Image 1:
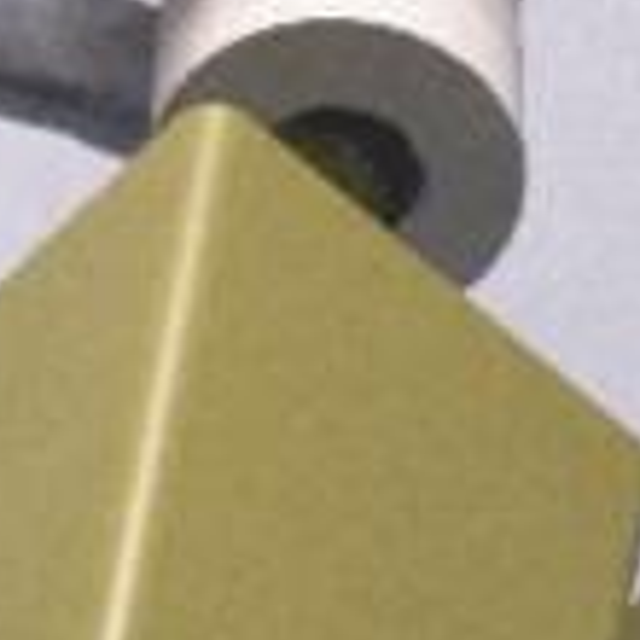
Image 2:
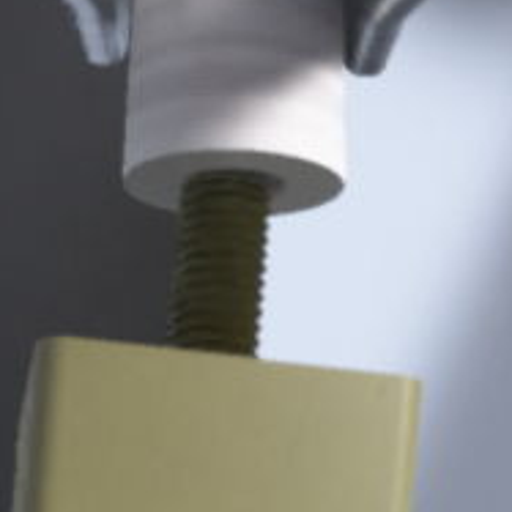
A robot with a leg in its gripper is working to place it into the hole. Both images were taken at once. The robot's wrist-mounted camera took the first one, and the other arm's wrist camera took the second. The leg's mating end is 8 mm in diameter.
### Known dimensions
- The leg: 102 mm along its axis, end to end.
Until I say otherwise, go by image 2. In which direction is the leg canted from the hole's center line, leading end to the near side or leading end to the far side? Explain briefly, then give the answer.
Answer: If it were straight, the leg would be seen about 72° from end-on
It's seen about 67° from end-on
Its rear end leans 72 - 67 = 5° to the near side, so its leading end points to the far side
Final answer: far side
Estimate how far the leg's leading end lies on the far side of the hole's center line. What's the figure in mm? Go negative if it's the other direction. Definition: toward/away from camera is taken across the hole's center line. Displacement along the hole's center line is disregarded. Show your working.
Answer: Image 2: leading end at [226, 189], hole at [234, 185]
Image 1: leading end at [308, 189], hole at [337, 182]
Let g be the gap along the axis, d the offset away from image 2's camera, and s the offset to the right in image 2
s ≈ -0.7 mm
In image 2 it looks 0.3 mm out along the axis: 0.95 g + 0.31 d = 0.3
In image 1 it looks -1.5 mm across the axis (right is positive): 0.86 d + 0.5 s = -1.5
Solving: g = 0.8 mm, d = -1.3 mm
Final answer: -1.3
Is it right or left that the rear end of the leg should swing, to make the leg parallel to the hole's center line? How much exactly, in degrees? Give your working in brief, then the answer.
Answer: Leading end at [226, 189]
20 mm back along its center line: [206, 420]
If it were straight, that would be at [220, 425]
The difference has a component of 13.9 px left
At about 12.59 px/mm, that's 13.9 / 12.59 = 1.1 mm
Its rear end leans asin(1.1 / 20) = 3° that way, so its leading end points right
Final answer: 3° right
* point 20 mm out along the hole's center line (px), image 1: [331, 462]
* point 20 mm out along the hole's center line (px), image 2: [228, 418]
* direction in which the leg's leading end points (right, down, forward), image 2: [0.03, -0.89, 0.45]
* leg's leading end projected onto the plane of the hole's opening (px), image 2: [226, 181]
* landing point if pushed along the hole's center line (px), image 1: [308, 180]
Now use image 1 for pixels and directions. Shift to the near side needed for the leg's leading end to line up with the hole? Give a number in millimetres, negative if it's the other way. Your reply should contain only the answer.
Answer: 0.0
